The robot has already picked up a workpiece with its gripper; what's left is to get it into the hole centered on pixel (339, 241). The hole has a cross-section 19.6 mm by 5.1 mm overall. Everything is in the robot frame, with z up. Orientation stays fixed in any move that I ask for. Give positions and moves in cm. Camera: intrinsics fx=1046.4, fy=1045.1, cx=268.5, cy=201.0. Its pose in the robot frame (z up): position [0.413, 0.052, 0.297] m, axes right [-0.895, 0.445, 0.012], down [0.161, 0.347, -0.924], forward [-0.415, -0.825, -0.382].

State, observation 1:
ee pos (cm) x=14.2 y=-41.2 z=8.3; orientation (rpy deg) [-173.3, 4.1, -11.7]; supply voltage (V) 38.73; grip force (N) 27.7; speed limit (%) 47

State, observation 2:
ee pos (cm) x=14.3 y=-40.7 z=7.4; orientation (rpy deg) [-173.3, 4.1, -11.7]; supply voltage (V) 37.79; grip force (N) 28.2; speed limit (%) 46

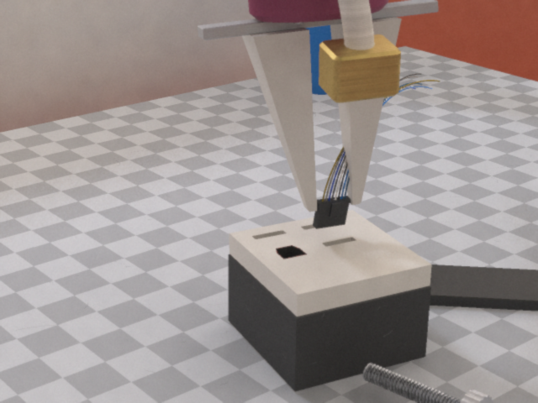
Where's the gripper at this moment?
x=14.3 y=-40.7 z=7.4
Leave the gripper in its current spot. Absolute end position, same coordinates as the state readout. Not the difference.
x=14.3 y=-40.7 z=7.4
